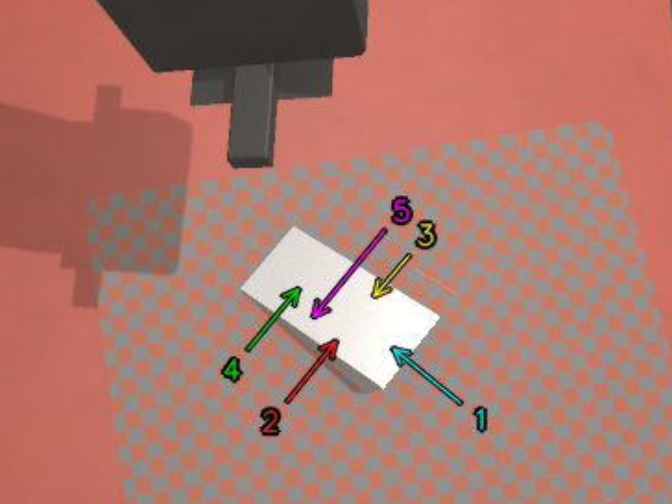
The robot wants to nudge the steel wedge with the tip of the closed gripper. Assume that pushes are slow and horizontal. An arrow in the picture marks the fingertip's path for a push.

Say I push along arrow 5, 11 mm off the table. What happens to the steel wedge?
It slides, and turns counterclockwise by about 55° (seen from above).
